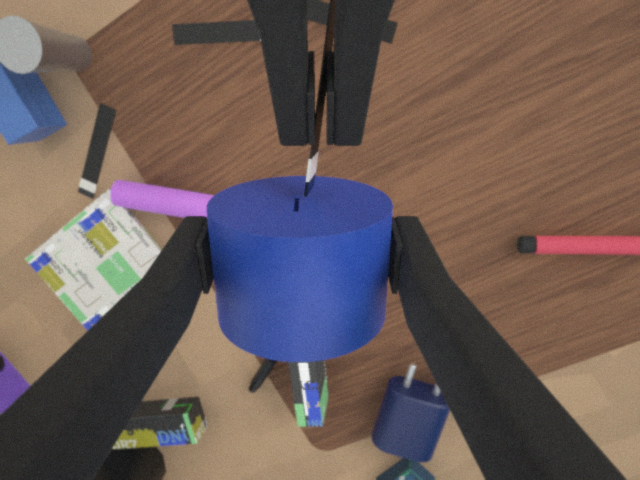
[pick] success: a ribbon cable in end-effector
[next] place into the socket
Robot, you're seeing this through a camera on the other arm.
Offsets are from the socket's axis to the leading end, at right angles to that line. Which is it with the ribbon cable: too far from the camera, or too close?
Too far from the camera, 3.8 mm.
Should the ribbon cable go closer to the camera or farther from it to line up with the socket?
Closer
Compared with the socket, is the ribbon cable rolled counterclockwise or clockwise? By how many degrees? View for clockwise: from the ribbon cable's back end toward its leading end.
Clockwise, 9.5 deg
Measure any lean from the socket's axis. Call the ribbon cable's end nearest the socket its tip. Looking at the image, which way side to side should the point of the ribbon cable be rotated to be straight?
Right
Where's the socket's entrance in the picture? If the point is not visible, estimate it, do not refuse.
(296, 203)
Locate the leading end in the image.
(309, 190)
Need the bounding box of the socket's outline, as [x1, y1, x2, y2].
[292, 197, 299, 210]
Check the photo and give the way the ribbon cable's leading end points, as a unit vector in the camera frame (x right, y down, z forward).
[-0.14, 0.91, 0.40]
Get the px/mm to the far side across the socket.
1.3
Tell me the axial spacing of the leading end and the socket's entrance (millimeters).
2.3 mm
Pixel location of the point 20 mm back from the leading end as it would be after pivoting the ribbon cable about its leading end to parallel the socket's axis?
(308, 115)
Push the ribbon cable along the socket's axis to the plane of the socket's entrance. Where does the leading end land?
(309, 198)
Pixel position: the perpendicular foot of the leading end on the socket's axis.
(296, 195)
